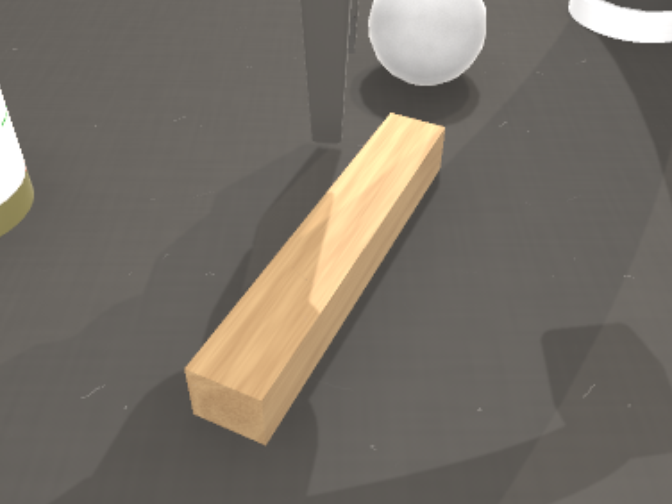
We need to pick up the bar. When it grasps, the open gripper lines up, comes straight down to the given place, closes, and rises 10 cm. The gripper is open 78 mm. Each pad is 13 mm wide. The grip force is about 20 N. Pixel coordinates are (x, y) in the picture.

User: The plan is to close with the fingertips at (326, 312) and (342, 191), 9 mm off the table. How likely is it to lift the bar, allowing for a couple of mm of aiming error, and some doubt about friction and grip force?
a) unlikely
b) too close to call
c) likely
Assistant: a
